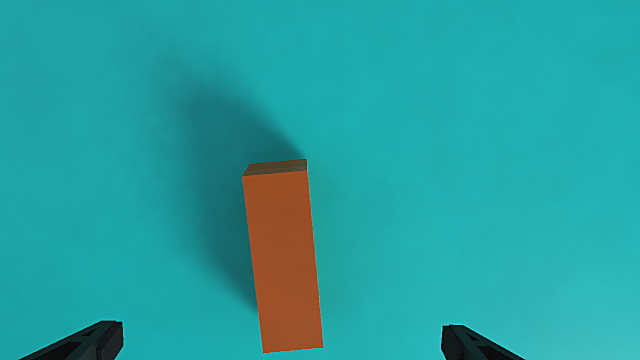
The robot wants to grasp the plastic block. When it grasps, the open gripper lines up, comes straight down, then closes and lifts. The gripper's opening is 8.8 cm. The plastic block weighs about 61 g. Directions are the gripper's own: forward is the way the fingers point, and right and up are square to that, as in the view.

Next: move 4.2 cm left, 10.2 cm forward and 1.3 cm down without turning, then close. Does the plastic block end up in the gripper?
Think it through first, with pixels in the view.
Open fingertips: (106, 250) and (295, 253)
Their height above the table: 1.2 cm
Way in: a finger hits the plastic block at (298, 260).
Answer: No.

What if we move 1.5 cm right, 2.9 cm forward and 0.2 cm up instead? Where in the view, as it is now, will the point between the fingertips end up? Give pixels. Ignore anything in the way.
(333, 286)

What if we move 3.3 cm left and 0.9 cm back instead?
(154, 350)
